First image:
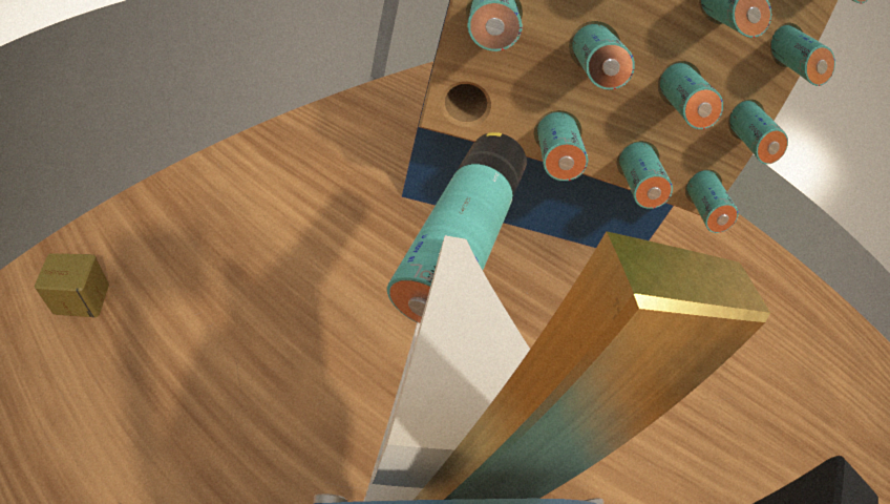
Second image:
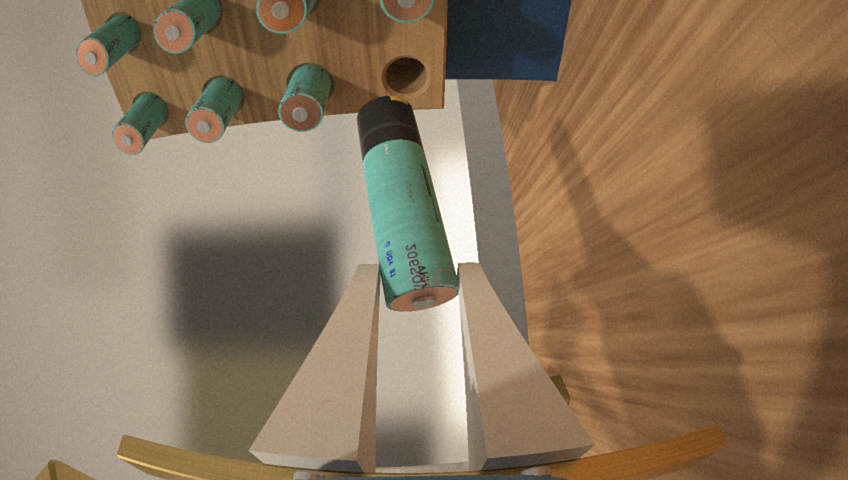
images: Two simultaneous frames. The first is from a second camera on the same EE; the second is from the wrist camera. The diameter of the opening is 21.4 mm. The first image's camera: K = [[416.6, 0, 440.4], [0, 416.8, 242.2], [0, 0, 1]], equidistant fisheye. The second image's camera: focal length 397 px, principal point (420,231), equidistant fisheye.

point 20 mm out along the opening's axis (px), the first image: (463,122)
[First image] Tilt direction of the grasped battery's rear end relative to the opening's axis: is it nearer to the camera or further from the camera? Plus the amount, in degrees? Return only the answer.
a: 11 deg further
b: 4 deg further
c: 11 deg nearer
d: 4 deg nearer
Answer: b
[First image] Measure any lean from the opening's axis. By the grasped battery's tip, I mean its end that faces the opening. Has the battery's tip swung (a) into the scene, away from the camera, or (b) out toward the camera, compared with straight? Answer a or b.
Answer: b
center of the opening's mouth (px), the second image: (406,77)
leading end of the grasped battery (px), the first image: (499,156)
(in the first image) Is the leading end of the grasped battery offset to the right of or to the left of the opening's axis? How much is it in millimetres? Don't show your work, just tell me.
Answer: right, 15 mm
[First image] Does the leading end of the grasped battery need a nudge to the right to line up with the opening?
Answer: no
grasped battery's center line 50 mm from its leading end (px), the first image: (450,251)
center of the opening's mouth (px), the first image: (465,104)
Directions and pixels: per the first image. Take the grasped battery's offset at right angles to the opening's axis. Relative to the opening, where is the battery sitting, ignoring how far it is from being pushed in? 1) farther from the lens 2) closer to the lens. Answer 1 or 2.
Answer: 2
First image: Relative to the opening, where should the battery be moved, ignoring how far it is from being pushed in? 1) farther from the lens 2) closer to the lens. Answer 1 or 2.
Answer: 1
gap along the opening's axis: 60 mm
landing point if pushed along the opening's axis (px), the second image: (385,54)
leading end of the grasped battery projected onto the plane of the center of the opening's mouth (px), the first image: (497,94)
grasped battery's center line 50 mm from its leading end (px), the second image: (410,236)
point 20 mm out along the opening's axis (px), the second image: (408,95)
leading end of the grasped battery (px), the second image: (385,116)
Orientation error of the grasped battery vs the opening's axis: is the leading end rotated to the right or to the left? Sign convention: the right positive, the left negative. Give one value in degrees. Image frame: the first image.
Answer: 16
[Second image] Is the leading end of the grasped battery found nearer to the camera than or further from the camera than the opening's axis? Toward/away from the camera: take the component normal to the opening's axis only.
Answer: nearer
